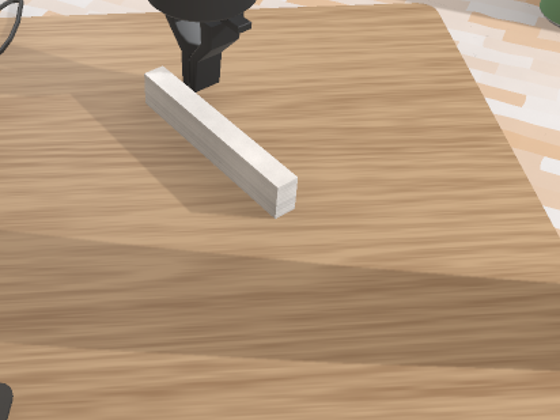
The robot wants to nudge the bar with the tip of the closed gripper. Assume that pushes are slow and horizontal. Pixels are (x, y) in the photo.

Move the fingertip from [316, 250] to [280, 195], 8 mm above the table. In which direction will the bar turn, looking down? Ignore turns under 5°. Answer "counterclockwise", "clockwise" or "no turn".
no turn
